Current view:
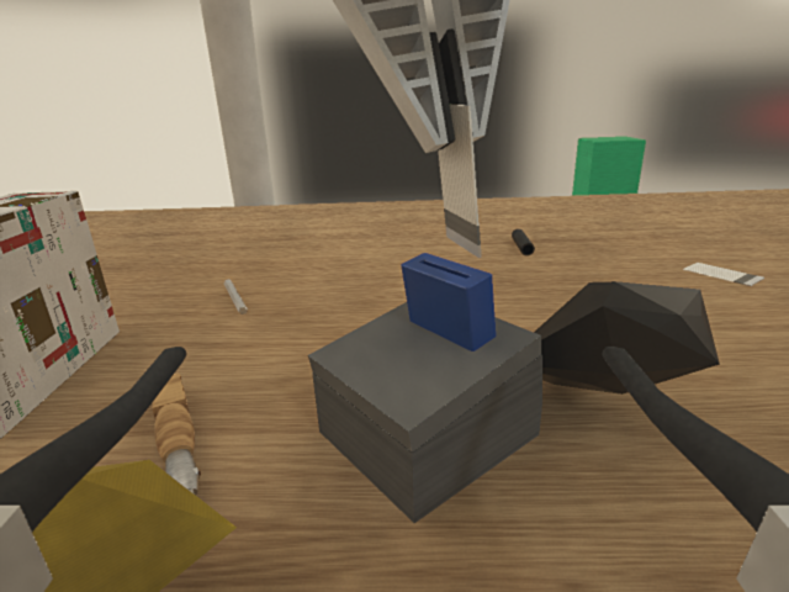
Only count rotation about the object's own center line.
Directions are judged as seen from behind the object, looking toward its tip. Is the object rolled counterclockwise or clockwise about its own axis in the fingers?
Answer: counterclockwise
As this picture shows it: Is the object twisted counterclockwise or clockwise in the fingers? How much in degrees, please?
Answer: 8.7° counterclockwise
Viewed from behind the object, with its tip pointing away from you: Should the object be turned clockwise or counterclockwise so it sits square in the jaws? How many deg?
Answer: 8.7° clockwise
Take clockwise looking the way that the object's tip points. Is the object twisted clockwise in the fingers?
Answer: no
